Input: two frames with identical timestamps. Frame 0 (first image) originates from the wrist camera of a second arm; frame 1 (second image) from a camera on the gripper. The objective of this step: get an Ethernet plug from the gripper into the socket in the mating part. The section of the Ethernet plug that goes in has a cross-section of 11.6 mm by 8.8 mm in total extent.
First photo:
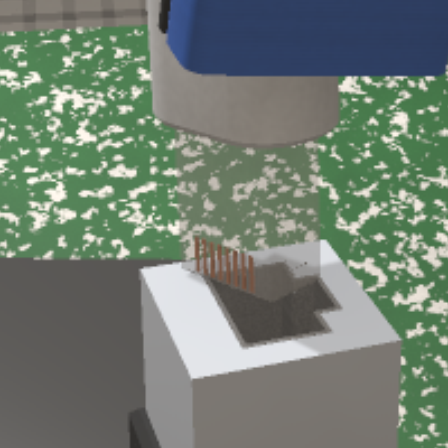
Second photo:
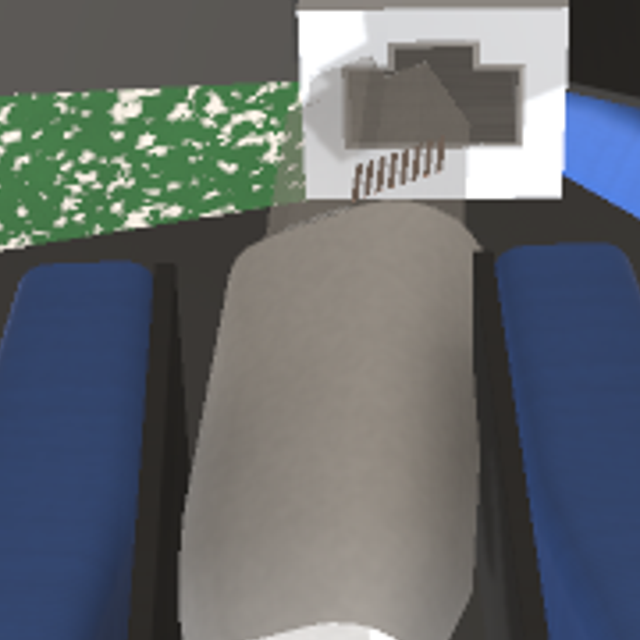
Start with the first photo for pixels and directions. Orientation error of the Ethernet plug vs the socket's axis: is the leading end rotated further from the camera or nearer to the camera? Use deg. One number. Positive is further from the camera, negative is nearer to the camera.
-5

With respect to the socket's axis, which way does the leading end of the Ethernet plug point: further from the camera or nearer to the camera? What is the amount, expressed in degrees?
Nearer, 5 degrees

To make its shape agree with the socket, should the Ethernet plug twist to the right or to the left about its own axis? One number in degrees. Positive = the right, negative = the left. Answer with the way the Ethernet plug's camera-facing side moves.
-29

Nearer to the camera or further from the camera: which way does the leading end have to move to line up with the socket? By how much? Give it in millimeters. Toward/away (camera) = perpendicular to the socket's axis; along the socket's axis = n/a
Nearer, 4 mm

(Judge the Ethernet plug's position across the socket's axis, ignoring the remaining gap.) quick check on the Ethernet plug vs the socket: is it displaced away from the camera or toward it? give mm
away from the camera, 4 mm

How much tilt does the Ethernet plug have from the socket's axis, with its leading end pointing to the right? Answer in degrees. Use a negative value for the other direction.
1
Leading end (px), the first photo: (250, 274)
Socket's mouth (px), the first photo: (264, 302)
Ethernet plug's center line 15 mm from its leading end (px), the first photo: (244, 121)
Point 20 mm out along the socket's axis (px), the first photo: (264, 97)
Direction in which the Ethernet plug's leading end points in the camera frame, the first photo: [0.02, 0.96, 0.29]
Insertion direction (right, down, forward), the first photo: [-0.01, 0.93, 0.37]
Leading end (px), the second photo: (378, 116)
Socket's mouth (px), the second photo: (433, 107)
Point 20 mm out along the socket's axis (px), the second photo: (441, 322)
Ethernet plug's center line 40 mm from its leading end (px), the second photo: (317, 607)
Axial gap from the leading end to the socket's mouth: 1 mm
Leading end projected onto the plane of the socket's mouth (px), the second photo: (378, 109)
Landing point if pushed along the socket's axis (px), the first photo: (250, 281)
